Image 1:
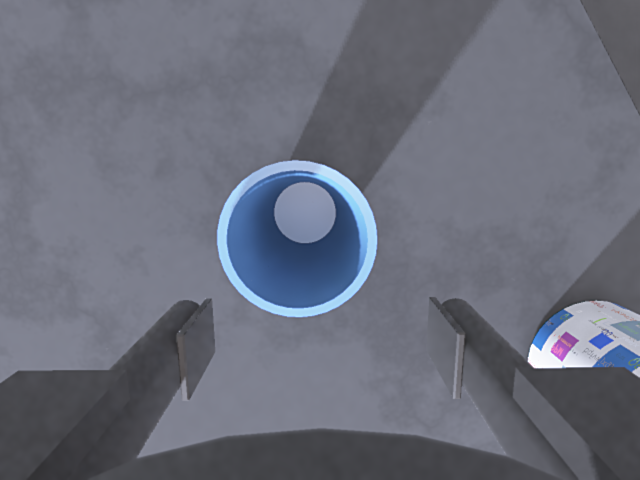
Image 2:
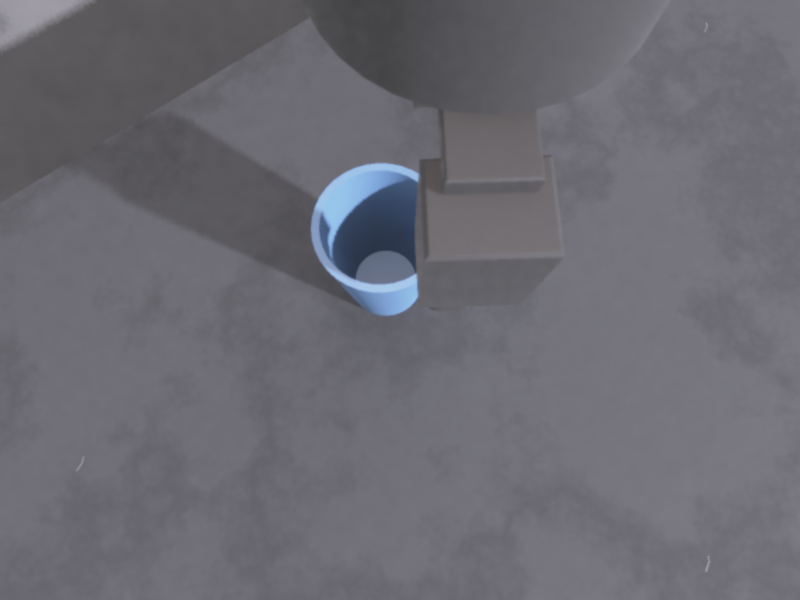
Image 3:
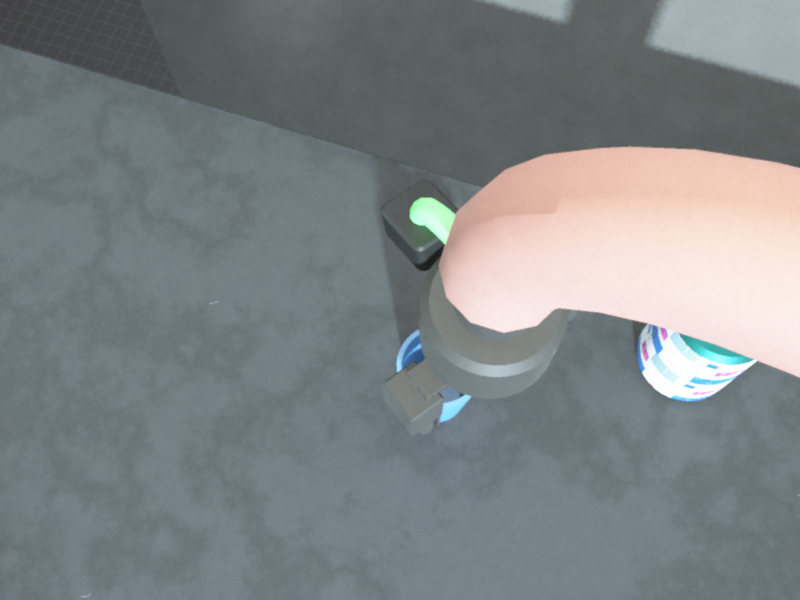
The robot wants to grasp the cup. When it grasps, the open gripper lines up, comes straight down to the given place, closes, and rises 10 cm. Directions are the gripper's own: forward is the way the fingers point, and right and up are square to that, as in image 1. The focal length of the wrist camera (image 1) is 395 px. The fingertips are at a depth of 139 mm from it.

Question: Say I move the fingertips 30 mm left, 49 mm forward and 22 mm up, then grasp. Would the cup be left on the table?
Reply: Yes

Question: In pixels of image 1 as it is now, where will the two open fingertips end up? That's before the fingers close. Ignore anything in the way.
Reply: (175, 237) and (337, 236)
